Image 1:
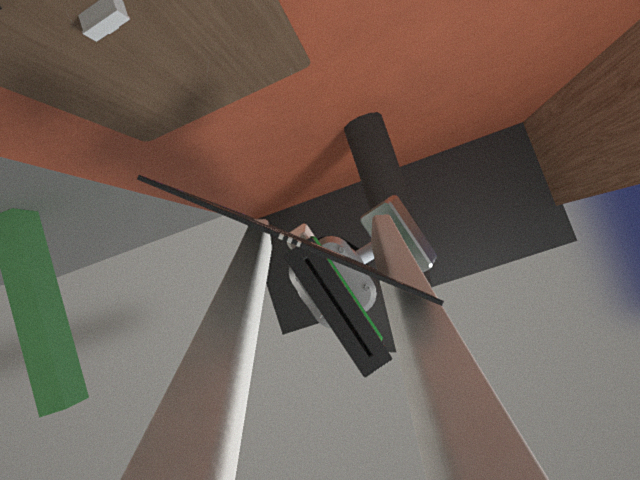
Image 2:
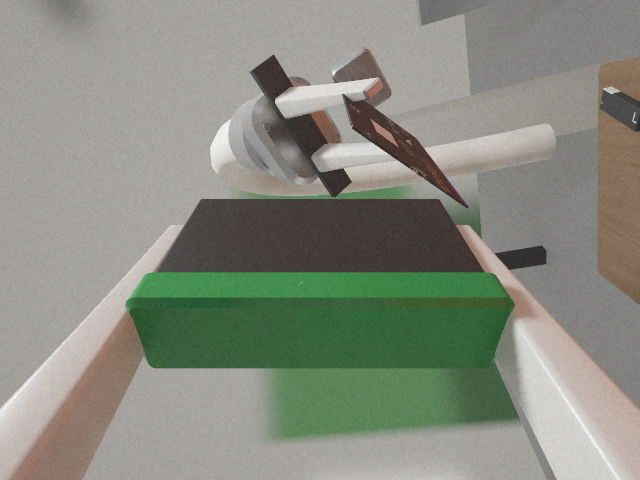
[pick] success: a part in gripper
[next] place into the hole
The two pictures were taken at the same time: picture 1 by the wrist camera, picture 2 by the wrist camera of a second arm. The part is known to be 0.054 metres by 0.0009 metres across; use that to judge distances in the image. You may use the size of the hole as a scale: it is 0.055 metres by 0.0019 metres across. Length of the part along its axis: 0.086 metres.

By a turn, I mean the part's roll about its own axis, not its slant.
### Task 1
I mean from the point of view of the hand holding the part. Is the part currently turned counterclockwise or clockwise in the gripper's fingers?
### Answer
clockwise
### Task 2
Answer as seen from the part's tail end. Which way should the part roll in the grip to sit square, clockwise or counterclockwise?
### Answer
counterclockwise
